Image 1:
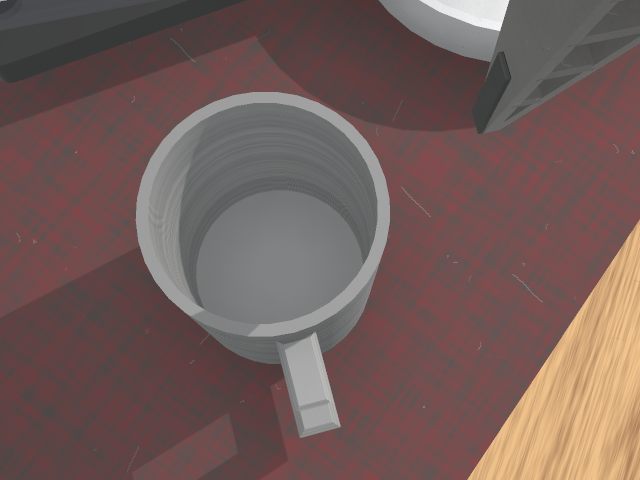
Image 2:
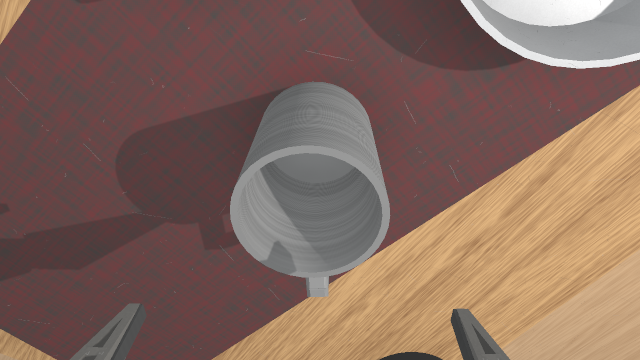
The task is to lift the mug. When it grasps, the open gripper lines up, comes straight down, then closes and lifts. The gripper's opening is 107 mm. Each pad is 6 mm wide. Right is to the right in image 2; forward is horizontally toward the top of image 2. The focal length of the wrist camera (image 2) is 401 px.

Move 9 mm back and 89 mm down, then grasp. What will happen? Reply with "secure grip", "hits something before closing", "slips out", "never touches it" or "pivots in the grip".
secure grip
